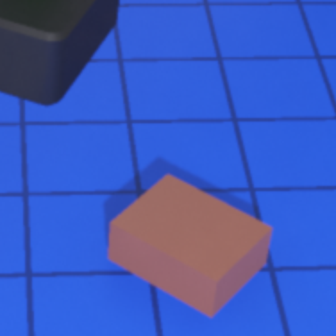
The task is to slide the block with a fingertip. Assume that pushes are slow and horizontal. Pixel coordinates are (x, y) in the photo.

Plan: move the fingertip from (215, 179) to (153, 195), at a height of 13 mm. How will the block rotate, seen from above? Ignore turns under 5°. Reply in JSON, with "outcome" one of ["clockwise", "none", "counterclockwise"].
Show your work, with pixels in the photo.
In the photo, it goes mostly left.
The center of mass is at (189, 243).
The push's line passes above the center of mass.
Pushing left, above the center of mass, turns it counterclockwise.
Answer: {"outcome": "counterclockwise"}
